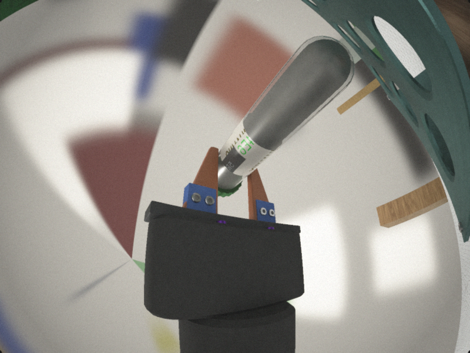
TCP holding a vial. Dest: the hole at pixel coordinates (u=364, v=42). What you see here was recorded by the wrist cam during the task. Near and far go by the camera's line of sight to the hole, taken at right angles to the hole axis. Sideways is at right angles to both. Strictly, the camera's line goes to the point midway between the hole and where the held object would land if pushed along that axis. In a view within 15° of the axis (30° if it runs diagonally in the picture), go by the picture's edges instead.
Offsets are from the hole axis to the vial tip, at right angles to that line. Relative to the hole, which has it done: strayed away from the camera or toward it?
toward

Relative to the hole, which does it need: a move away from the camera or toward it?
away

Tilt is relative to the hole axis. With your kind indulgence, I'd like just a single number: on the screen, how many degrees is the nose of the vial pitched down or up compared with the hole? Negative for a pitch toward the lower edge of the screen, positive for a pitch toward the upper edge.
+4°

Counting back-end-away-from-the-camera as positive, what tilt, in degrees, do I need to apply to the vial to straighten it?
-3 degrees

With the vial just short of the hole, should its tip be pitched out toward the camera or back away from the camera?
Back away from the camera

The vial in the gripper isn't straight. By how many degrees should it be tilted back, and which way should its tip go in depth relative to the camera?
3°, tip away from the camera

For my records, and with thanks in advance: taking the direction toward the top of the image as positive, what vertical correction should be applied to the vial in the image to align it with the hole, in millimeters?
-4.8 mm
